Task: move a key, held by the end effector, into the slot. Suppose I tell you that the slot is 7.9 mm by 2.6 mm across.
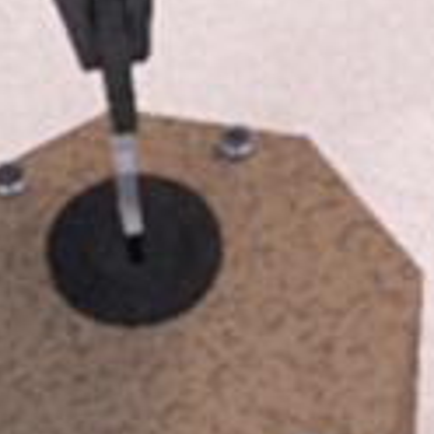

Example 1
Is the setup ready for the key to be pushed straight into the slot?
Yes. It's lined up and straight, so guide it straight in.
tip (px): (131, 227)
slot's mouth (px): (133, 243)
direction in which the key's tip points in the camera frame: [-0.01, 0.58, 0.81]
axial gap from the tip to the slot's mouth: 4.1 mm
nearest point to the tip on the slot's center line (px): (131, 227)
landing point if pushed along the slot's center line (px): (134, 243)
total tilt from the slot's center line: 1°
